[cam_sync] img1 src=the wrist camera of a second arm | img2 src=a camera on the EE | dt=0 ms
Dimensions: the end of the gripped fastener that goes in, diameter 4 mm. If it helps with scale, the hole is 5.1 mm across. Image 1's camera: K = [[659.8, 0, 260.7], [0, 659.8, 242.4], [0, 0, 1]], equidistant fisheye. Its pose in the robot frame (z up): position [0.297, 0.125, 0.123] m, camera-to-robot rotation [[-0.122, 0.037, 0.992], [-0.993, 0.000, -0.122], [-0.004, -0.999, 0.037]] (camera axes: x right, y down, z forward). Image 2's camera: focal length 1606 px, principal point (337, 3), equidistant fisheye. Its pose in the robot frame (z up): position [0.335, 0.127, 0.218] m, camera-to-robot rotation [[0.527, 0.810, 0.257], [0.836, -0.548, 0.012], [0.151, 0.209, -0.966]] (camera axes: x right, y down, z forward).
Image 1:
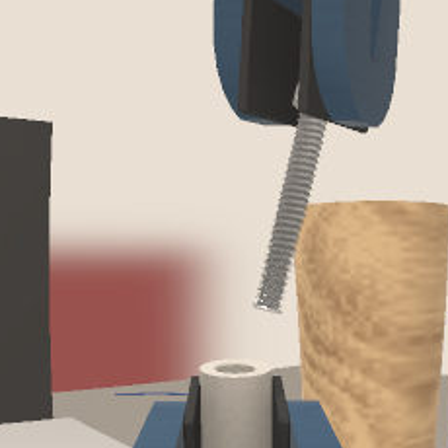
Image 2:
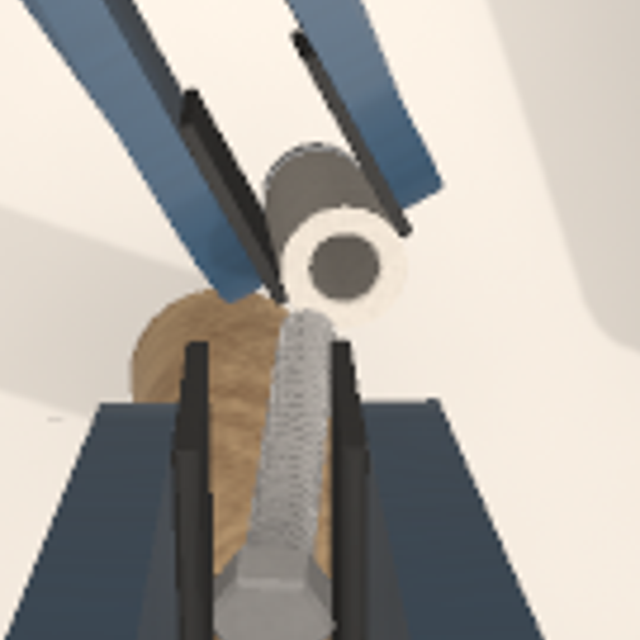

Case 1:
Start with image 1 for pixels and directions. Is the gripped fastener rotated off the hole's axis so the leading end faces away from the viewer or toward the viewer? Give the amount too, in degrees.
toward, 8°

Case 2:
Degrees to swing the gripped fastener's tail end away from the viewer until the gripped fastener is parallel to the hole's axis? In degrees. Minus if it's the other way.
-8

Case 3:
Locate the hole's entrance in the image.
(235, 367)

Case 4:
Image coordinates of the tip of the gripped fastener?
(266, 310)

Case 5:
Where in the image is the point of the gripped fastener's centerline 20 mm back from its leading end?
(303, 159)

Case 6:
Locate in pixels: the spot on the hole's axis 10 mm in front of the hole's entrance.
(235, 290)

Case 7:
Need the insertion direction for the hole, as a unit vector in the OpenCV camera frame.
[0.00, 1.00, 0.07]

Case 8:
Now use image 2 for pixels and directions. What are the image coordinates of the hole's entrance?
(344, 268)

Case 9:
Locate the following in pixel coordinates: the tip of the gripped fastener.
(308, 331)

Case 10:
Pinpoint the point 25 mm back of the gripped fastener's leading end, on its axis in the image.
(277, 567)

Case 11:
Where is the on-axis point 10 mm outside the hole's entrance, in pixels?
(361, 309)

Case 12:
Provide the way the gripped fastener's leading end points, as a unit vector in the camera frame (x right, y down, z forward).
[0.05, -0.35, 0.94]

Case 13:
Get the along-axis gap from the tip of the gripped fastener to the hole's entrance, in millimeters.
7.3 mm

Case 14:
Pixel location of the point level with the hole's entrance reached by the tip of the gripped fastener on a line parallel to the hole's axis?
(299, 300)

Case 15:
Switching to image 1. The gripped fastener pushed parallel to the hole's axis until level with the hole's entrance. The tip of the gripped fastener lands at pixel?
(267, 366)
